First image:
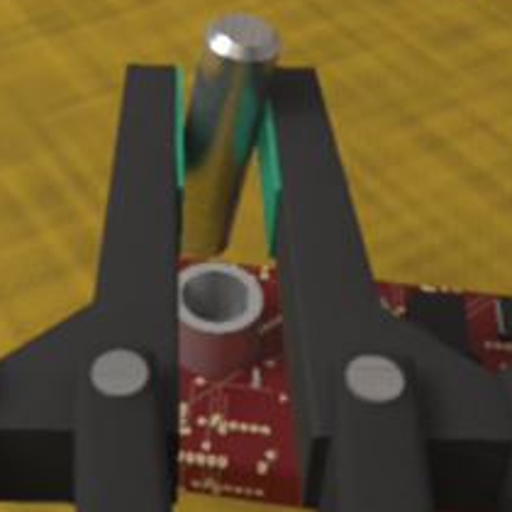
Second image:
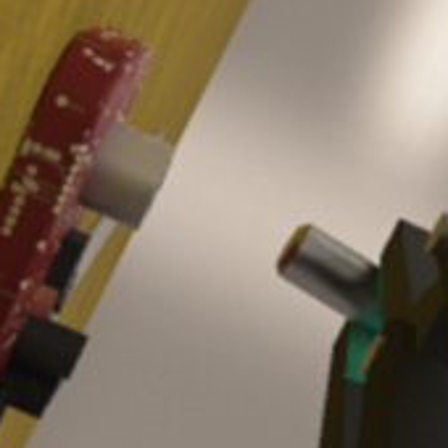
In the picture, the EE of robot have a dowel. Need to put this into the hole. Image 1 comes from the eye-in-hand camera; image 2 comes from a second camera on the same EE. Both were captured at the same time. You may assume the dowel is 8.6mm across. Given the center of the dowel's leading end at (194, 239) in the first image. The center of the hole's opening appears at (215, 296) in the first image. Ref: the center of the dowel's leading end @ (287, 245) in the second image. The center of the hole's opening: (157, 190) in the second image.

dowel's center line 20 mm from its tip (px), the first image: (224, 116)
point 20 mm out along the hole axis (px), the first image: (222, 189)
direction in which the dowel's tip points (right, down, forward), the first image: [-0.14, 0.81, 0.57]
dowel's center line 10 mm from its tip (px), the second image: (348, 283)
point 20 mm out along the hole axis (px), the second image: (285, 249)
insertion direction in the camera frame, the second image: [-0.90, -0.41, -0.16]
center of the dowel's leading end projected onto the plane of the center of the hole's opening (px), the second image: (157, 184)
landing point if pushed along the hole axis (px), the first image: (189, 344)

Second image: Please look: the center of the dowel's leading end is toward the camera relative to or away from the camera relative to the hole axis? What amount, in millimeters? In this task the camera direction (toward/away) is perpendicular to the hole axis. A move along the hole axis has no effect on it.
9.5 mm toward

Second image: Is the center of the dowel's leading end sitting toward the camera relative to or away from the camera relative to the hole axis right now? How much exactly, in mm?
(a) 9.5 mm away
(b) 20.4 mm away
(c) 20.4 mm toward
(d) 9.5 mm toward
d

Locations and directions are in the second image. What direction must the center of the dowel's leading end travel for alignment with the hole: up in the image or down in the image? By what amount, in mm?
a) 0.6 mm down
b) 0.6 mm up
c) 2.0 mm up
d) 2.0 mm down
a

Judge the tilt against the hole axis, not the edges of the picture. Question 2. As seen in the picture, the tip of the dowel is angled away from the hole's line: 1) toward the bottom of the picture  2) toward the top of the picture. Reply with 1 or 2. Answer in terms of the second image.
2

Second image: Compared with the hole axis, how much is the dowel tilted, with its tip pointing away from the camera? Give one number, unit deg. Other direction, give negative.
-2
